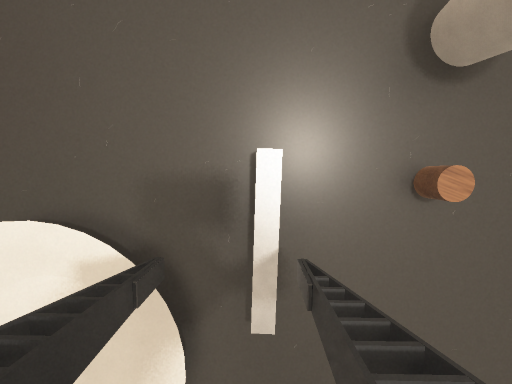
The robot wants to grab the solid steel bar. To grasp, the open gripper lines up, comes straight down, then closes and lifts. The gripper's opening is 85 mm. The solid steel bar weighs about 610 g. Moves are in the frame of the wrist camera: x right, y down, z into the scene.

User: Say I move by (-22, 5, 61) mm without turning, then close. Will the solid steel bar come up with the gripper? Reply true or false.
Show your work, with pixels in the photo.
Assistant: Open fingertips: (166, 251) and (260, 252)
Their height above the table: 5 mm
Way in: a finger hits the solid steel bar at (263, 253).
Answer: false

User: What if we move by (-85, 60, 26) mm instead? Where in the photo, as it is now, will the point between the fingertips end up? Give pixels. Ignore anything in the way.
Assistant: (120, 336)

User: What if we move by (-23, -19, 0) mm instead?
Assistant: (194, 239)

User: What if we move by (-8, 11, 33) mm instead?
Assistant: (224, 268)

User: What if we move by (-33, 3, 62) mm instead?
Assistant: (201, 249)

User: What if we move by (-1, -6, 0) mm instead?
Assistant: (228, 258)

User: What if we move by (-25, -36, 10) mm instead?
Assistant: (195, 211)

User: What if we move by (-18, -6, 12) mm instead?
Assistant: (207, 254)
